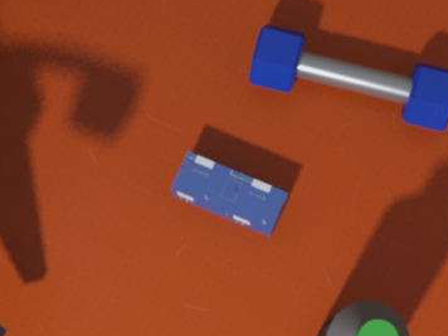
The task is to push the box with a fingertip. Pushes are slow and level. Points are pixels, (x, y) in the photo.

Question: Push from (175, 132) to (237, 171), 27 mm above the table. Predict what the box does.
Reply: It slides along with almost no turn.
